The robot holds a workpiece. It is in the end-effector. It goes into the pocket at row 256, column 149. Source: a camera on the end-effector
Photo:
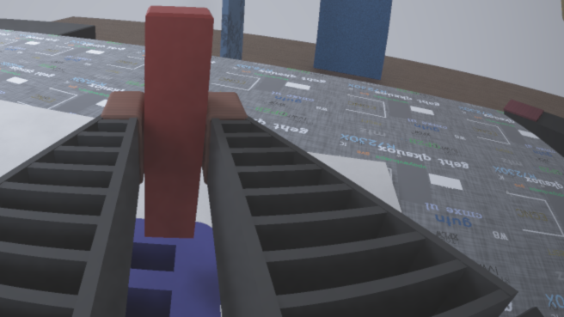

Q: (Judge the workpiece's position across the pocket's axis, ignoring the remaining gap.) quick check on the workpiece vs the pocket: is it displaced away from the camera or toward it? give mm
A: away from the camera, 3.1 mm
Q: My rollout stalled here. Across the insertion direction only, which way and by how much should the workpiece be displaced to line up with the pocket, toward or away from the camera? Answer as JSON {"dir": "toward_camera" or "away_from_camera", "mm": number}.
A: {"dir": "toward_camera", "mm": 3.1}
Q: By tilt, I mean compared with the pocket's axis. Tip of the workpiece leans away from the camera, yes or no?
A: Yes
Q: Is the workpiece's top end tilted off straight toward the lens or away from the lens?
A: Toward the lens, 3 degrees.
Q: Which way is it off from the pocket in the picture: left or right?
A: Right
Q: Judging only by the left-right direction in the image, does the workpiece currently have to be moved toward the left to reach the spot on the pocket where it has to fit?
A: Yes
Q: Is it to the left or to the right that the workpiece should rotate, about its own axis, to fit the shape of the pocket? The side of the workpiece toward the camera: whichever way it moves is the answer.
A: Left
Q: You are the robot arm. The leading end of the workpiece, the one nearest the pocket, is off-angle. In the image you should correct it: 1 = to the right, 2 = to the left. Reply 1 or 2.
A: 1
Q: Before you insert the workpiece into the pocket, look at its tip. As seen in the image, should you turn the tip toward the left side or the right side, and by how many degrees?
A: The right side, 2 degrees
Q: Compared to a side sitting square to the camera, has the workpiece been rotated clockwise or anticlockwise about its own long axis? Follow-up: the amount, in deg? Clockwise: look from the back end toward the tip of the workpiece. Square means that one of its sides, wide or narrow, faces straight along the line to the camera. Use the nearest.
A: 2° anticlockwise
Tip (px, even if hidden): [169, 227]
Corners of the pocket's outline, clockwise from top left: [127, 241], [176, 245], [173, 271], [121, 267]
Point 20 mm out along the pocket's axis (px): [147, 208]
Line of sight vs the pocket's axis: 43°
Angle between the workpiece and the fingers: 87°
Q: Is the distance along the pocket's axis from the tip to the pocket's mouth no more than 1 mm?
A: No
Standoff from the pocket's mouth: 9.6 mm
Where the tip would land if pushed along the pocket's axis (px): [169, 249]
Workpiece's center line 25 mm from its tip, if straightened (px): [169, 158]
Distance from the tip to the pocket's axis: 7.0 mm
